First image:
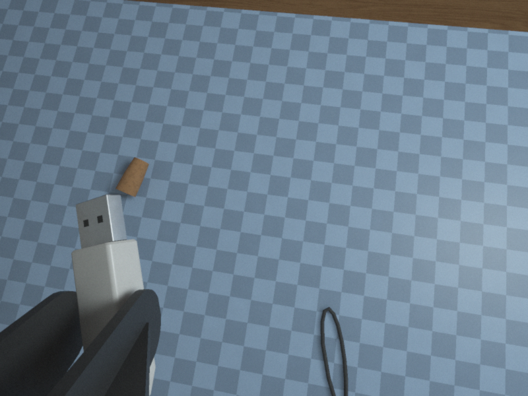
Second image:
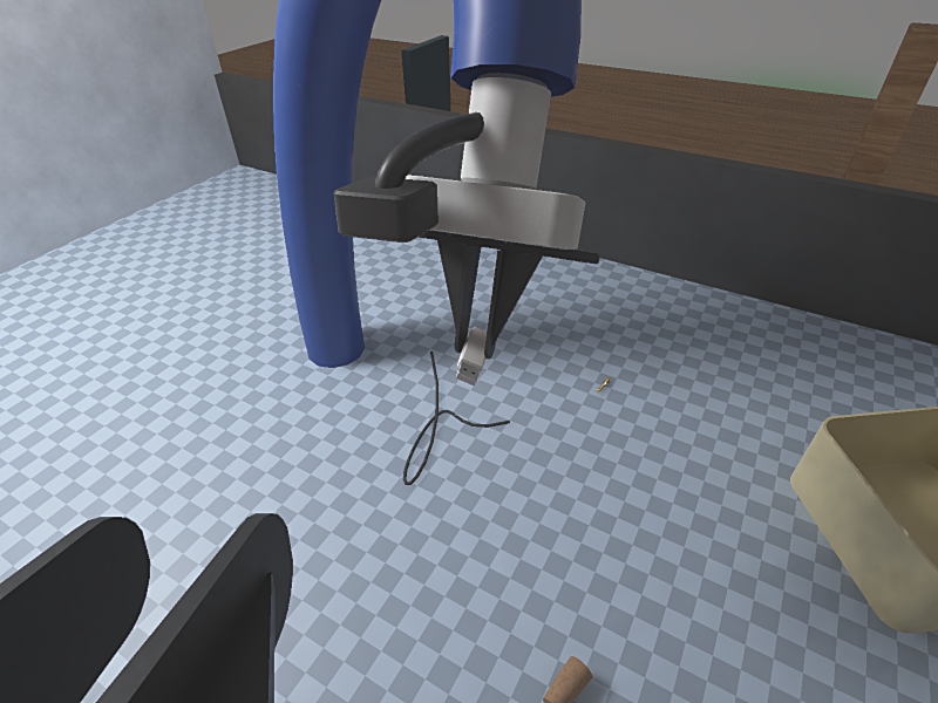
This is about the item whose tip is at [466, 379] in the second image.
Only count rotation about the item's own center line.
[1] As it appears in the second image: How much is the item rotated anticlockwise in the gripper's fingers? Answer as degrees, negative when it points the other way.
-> -22

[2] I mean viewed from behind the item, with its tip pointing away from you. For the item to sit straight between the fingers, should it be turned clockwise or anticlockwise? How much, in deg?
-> clockwise, 22°

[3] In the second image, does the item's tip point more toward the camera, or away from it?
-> toward

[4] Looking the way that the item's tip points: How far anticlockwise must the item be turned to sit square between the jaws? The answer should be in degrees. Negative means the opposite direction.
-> -22

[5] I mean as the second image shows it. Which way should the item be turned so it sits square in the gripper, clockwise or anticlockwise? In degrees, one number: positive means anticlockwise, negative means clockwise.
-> +22
